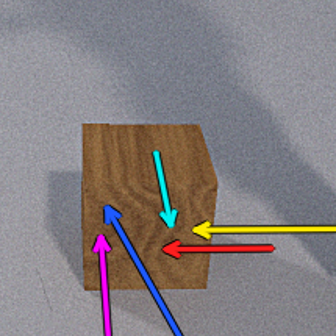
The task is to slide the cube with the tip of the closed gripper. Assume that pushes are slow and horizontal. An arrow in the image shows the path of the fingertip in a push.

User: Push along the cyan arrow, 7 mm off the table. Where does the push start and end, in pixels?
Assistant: From (156, 152) to (170, 224)

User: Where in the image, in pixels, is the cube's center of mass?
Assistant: (143, 205)

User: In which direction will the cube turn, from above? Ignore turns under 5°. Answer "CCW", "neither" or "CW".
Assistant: CW
